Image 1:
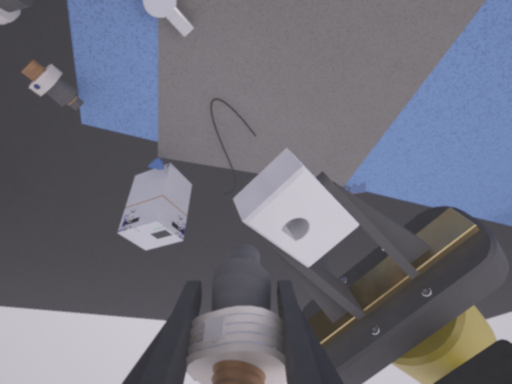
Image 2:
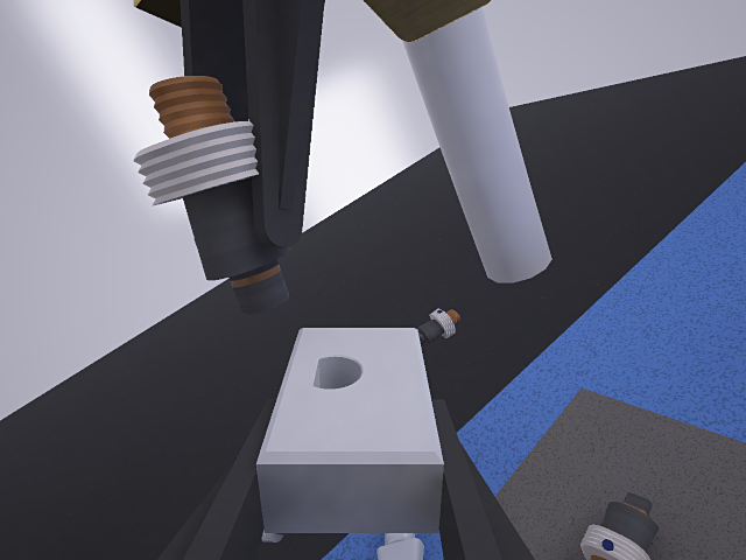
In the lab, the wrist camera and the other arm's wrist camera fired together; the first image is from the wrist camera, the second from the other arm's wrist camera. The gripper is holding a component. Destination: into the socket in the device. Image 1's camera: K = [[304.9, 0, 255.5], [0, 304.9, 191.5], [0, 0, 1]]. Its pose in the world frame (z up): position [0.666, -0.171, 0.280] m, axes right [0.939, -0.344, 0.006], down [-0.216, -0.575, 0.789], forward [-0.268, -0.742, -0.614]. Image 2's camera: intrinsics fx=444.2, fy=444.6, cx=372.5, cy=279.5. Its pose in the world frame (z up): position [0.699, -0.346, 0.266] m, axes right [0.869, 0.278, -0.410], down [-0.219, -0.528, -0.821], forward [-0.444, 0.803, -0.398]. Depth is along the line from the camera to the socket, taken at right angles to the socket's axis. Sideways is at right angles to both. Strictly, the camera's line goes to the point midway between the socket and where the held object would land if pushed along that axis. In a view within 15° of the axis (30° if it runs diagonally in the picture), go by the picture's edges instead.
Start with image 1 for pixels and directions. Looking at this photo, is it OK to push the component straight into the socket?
No. Tilt the component's rear end 17° to the right, pivoting on its tip. Twist it 15° anticlockwise, as seen from its rear end. Move the component 23 mm to the right and 10 mm further from the camera. Then push it straight in.
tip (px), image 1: (242, 254)
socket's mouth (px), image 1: (295, 230)
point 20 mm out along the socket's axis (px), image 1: (316, 265)
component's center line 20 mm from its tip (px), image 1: (241, 302)
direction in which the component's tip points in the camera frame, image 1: [-0.01, -0.63, 0.77]
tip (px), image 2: (265, 304)
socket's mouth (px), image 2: (332, 370)
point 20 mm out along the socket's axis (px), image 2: (329, 287)
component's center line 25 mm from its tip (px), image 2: (230, 207)
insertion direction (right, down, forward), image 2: [0.00, 0.93, 0.37]
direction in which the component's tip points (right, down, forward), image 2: [0.27, 0.93, 0.26]
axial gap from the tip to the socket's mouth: 8 mm
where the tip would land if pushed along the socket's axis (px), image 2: (268, 333)
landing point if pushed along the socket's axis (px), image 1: (237, 240)
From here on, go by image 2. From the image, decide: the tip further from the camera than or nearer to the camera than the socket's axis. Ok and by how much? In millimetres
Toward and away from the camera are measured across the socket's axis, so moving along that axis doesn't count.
further, 20 mm
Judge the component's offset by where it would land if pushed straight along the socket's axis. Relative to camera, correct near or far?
Near
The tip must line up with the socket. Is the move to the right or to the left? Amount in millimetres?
right, 14 mm
